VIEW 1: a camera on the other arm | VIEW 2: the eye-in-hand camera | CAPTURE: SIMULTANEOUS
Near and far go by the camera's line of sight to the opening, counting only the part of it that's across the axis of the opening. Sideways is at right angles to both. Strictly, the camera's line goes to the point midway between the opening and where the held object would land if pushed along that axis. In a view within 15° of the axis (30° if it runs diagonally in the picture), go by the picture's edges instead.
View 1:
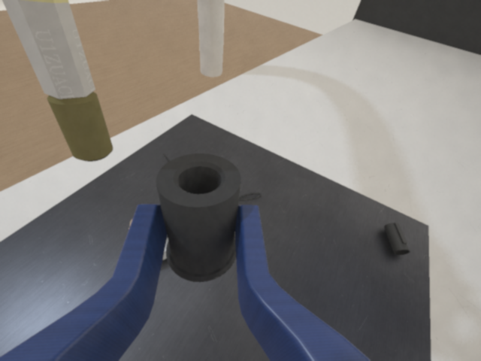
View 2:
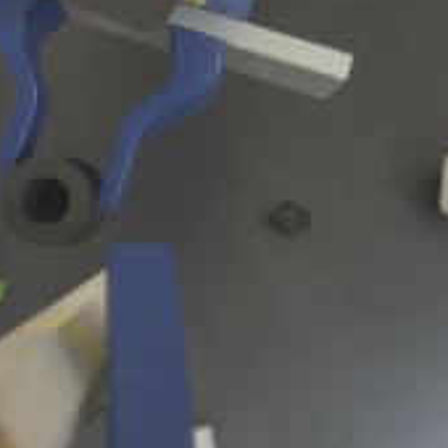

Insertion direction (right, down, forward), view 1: [-0.09, 0.76, 0.64]
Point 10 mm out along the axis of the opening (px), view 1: [198, 137]
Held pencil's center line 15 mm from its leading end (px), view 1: [69, 87]
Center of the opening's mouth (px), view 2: [45, 200]
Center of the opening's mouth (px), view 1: [199, 176]
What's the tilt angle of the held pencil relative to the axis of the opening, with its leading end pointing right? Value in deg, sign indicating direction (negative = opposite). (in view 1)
-1
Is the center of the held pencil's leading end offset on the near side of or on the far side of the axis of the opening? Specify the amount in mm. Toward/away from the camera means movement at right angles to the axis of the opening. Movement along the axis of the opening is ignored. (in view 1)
14.6 mm to the far side
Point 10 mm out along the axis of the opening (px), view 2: [35, 200]
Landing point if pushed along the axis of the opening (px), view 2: [148, 264]
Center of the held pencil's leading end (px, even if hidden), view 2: [148, 265]
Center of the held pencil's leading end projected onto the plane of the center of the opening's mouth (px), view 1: [96, 157]
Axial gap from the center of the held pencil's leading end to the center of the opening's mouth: 0.9 mm
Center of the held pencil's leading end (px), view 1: [94, 154]
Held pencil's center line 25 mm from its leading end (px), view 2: [138, 276]
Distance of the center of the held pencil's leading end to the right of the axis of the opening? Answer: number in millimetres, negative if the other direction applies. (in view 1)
-20.7
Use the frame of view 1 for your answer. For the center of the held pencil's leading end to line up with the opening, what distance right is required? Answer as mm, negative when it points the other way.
20.7
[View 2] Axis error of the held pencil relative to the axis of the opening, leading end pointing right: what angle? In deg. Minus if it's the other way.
1
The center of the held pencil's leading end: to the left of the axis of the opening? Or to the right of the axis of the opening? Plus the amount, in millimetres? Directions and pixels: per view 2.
21.6 mm right
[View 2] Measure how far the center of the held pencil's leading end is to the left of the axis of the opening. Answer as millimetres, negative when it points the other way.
-21.6
